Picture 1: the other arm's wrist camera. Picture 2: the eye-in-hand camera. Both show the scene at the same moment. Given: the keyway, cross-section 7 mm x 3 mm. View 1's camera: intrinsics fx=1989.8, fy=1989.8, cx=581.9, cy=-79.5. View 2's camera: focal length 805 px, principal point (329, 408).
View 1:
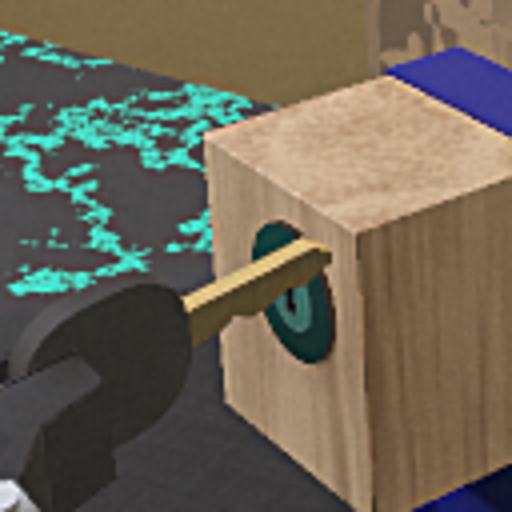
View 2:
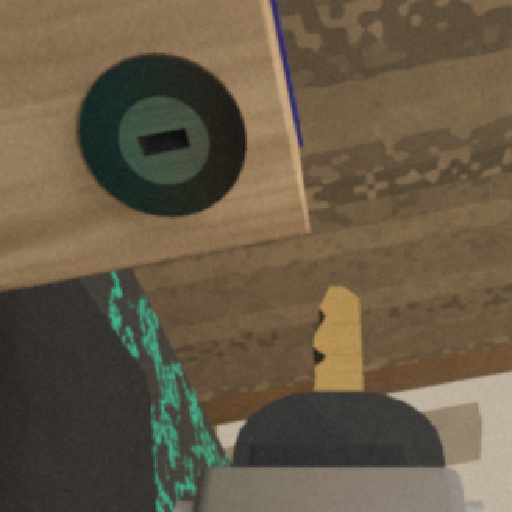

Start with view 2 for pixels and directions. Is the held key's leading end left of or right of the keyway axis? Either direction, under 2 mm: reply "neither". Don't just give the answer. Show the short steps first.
Leading end at (336, 293), keyway at (164, 141)
Gap along the axis ≈ 7.8 mm
Pushed straight in, it lands at (332, 268)
Its miss has a component of 163.8 px right
Scale that way ≈ 6.57 px/mm
Offset = 163.8 / 6.57 = 24.9 mm
So: Right

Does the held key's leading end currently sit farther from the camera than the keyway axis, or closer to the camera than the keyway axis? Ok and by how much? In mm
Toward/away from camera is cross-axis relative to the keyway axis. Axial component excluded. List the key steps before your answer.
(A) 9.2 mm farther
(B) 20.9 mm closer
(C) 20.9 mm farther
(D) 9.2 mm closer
View 2: leading end at (336, 293), keyway at (164, 141)
View 1: leading end at (326, 252), keyway at (289, 293)
Let g be the gap along the axis, d the offset away from view 2's camera, and s the offset to the right in view 2
s ≈ 24.9 mm
In view 2 it looks 15.4 mm out along the axis: 0.38 g + 0.89 d - 0.25 s = 15.4
In view 1 it looks -6.8 mm out along the axis: 0.9 g - 0.31 d - 0.3 s = -6.8
Solving: g = 7.9 mm, d = 20.9 mm
So: C

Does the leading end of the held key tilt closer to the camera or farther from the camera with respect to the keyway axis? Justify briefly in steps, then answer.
Leading end at (336, 293)
30 mm back along its center line: (337, 431)
If it were straight, that would be at (358, 419)
The difference has a component of 13.3 px farther from the camera
At about 5.96 px/mm, that's 13.3 / 5.96 = 2.2 mm
Its tail end leans asin(2.2 / 30) = 4° that way, so its leading end points closer to the camera
So: Closer

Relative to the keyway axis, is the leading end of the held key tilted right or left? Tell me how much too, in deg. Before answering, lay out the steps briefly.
Leading end at (336, 293)
30 mm back along its center line: (337, 431)
If it were straight, that would be at (358, 419)
The difference has a component of 19.1 px left
At about 7.81 px/mm, that's 19.1 / 7.81 = 2.4 mm
Its tail end leans asin(2.4 / 30) = 5° that way, so its leading end points right
So: 5° right

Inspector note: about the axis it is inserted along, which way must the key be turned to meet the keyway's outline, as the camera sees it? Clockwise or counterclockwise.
counterclockwise
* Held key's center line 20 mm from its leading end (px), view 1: (209, 312)
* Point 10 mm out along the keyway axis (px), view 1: (234, 314)
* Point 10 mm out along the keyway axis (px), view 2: (158, 170)
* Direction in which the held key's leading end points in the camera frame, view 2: [0.00, -0.69, 0.72]
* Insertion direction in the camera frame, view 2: [-0.08, -0.64, 0.77]
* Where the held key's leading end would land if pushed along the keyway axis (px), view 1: (371, 236)

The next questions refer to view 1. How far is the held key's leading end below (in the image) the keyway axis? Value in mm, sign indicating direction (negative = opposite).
-3.9

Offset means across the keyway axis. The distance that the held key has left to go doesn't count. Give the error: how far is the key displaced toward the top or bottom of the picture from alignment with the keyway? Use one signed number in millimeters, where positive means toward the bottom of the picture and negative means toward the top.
-3.9 mm
